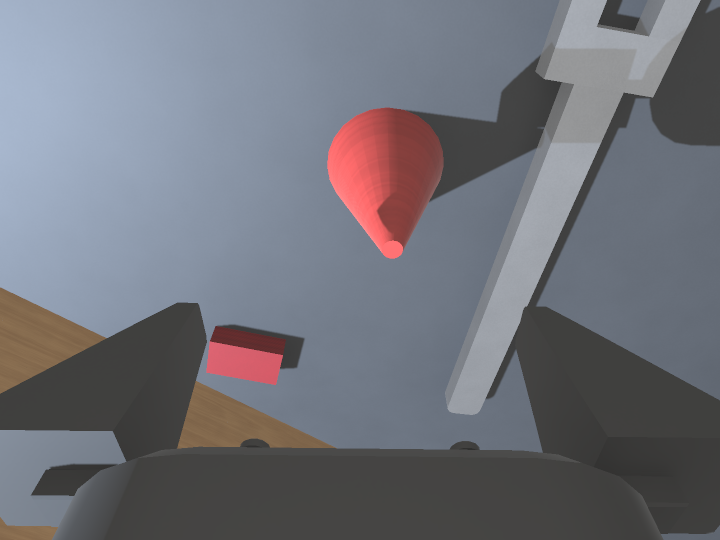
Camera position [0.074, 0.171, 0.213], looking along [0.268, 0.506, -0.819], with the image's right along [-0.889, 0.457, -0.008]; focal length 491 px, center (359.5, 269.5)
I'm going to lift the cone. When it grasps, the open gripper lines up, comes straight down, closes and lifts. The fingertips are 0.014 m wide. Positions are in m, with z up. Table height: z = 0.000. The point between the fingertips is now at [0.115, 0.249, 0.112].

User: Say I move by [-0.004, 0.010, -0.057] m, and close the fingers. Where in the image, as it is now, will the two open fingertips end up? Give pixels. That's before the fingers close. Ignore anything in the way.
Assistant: [270, 235] and [498, 237]

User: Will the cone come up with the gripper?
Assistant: Yes.
